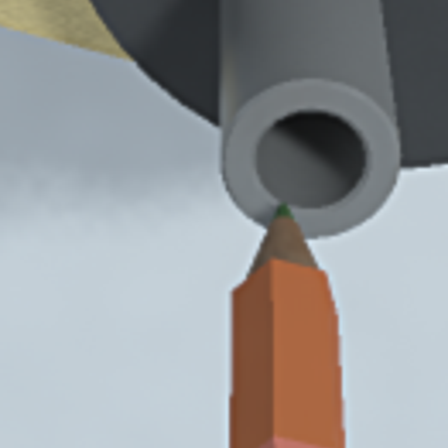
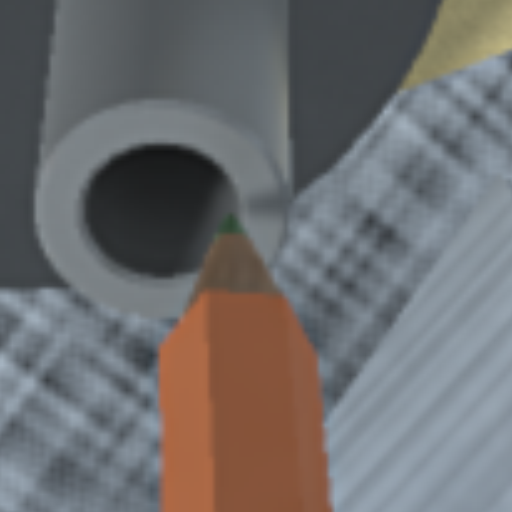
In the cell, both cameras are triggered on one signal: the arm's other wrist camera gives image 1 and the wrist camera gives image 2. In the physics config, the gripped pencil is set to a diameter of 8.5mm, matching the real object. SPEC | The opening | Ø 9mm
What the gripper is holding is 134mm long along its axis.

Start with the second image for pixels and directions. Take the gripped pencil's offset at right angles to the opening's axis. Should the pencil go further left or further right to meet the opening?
left

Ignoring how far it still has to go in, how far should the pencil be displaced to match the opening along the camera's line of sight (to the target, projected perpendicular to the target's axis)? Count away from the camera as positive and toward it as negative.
+0.6 mm

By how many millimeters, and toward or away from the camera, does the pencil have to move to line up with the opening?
0.6 mm away from the camera.

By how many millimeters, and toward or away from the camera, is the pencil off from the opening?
0.6 mm toward the camera.

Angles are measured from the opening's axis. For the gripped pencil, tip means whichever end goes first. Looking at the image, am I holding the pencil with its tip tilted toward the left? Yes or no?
Yes

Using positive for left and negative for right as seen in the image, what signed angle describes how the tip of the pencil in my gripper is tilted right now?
2°
